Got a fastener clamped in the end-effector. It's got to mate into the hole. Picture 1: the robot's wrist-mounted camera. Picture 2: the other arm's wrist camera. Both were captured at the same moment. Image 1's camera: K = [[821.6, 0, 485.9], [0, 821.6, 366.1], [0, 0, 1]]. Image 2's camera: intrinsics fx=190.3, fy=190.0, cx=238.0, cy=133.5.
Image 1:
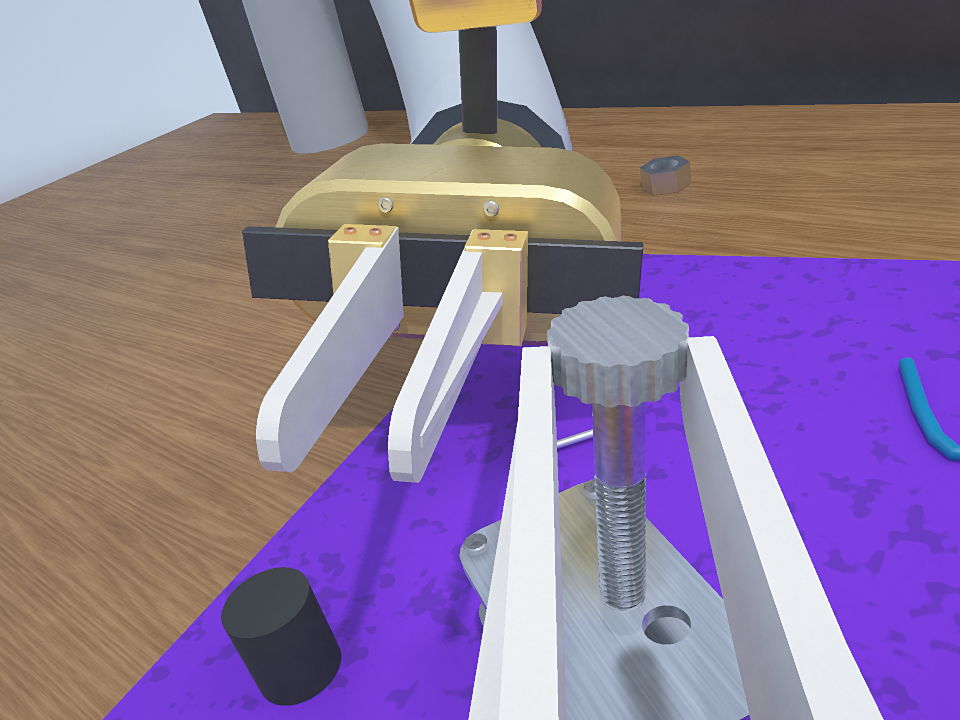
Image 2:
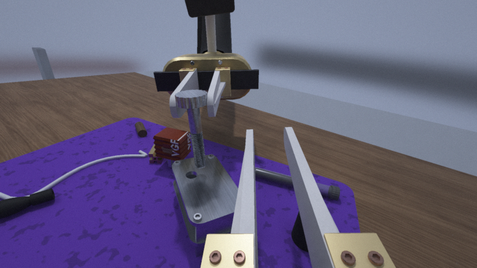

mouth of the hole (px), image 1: (666, 624)
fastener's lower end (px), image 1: (622, 594)
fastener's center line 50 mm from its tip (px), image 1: (618, 405)
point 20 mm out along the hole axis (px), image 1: (656, 560)
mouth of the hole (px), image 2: (191, 174)
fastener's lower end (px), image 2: (200, 165)
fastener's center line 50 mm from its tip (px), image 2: (193, 113)
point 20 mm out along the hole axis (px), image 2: (191, 157)
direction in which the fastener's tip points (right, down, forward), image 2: [0.02, 0.89, 0.45]
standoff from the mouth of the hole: 11.3 mm
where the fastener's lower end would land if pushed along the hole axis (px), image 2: (200, 175)
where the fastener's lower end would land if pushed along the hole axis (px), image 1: (629, 629)

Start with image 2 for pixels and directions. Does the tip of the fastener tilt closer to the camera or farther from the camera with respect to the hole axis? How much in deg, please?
closer, 1°

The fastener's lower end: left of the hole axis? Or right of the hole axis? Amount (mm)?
right, 8.1 mm

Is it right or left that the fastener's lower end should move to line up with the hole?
left

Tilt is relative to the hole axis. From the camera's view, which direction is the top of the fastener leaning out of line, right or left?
Left

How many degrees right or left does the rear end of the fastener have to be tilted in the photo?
7° right.
